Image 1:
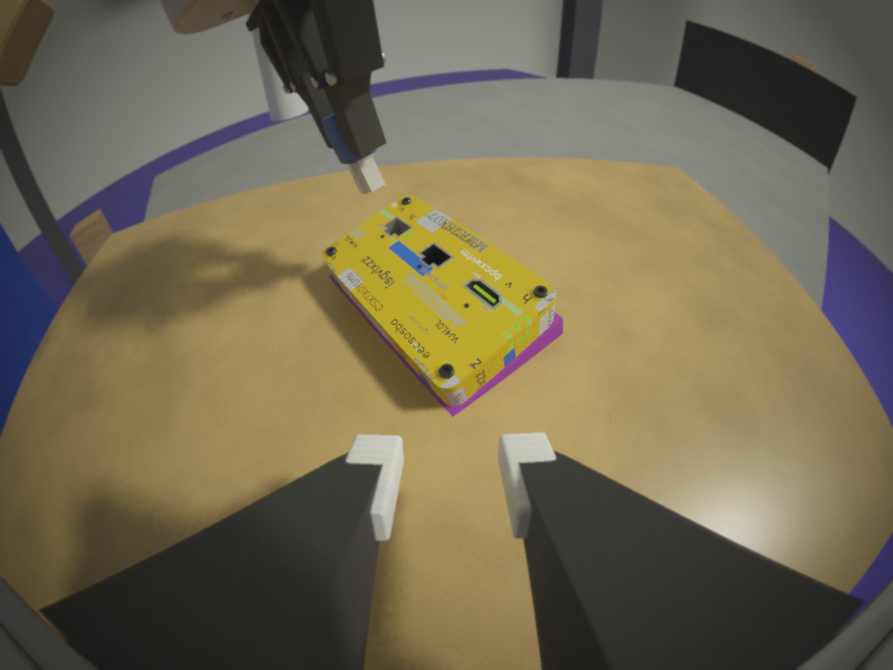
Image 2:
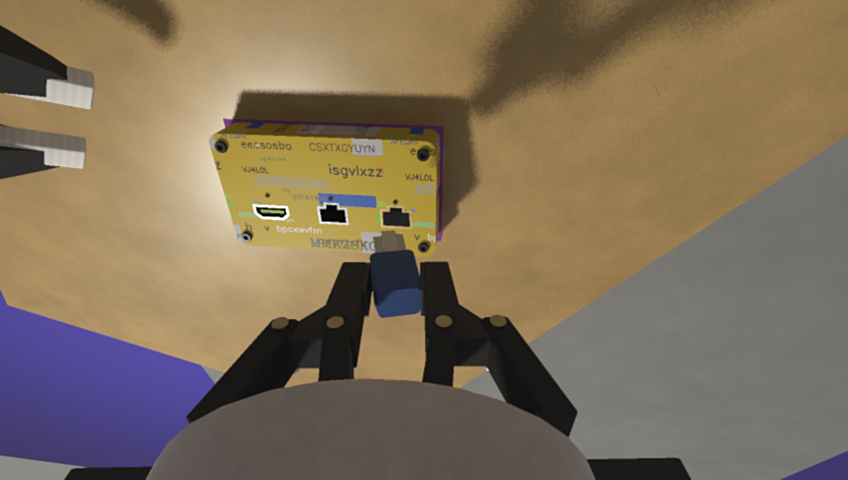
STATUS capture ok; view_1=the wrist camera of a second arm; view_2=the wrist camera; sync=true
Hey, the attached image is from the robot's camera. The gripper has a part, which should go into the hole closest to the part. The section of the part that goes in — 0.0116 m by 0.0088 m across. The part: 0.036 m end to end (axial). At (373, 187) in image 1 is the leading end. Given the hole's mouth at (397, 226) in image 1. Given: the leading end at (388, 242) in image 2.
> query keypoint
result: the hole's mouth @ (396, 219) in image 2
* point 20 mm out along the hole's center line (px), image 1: (385, 192)
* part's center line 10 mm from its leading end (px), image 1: (363, 167)
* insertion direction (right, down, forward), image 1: [0.18, 0.53, 0.83]
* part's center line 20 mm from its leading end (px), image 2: (393, 273)
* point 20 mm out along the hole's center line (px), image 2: (387, 243)
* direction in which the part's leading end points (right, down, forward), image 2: [-0.17, -0.55, 0.82]
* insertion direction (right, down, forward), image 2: [0.11, -0.54, 0.83]
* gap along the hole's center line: 25 mm
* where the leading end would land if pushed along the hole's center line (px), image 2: (398, 212)
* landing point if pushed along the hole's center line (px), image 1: (390, 229)

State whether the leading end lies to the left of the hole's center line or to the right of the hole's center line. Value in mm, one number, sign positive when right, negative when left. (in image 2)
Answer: 0

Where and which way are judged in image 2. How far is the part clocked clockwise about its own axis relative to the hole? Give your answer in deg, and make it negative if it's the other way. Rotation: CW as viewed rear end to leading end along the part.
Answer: 0

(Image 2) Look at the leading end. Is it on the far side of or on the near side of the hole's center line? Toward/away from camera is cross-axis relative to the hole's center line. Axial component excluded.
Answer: near side

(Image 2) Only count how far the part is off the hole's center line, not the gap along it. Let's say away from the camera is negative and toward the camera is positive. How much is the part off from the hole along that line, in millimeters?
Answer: +4 mm

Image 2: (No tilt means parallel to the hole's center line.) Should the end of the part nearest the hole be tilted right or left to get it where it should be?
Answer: right

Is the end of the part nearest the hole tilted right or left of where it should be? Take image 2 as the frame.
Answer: left
